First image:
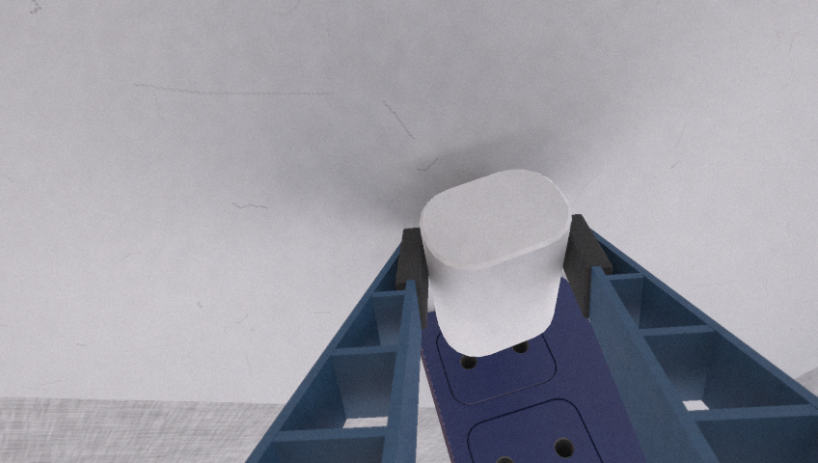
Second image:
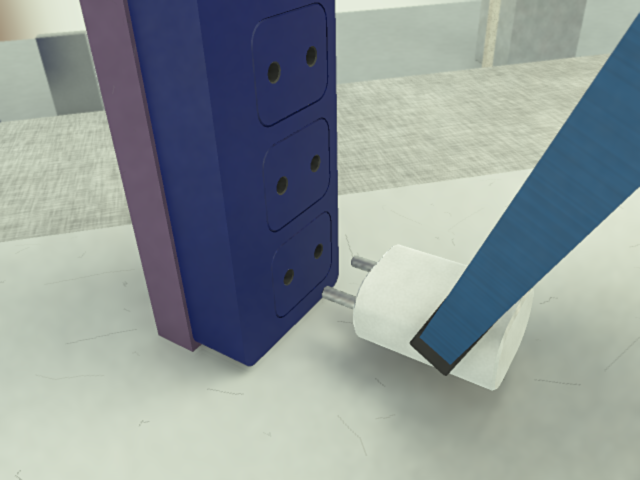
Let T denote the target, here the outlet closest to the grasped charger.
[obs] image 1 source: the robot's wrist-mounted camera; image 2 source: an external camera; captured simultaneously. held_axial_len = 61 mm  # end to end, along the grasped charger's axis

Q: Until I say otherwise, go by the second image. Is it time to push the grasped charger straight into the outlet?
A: No. Turn the grasped charger 5 degrees clockwise, as seen from its rear end. Then slide it straight in.
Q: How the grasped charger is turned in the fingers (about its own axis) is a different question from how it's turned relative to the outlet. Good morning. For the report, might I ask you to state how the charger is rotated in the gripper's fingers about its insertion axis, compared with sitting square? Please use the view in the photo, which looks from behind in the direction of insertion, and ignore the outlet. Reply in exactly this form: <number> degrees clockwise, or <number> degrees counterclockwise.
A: 19 degrees counterclockwise
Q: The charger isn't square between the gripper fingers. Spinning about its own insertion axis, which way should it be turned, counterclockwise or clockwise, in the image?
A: clockwise
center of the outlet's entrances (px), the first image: [494, 353]
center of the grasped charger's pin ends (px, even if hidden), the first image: [494, 334]
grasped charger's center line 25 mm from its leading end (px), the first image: [494, 294]
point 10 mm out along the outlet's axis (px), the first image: [494, 340]
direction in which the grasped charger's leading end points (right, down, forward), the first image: [0.11, 0.62, 0.78]
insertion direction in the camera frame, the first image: [0.12, 0.62, 0.78]
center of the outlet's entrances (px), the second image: [304, 263]
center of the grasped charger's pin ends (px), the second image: [339, 275]
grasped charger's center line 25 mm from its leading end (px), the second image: [404, 298]
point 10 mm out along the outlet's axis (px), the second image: [327, 272]
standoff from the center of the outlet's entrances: 14.8 mm
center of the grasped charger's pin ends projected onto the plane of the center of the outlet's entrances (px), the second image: [304, 263]
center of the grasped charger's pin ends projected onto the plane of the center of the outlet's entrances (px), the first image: [494, 353]
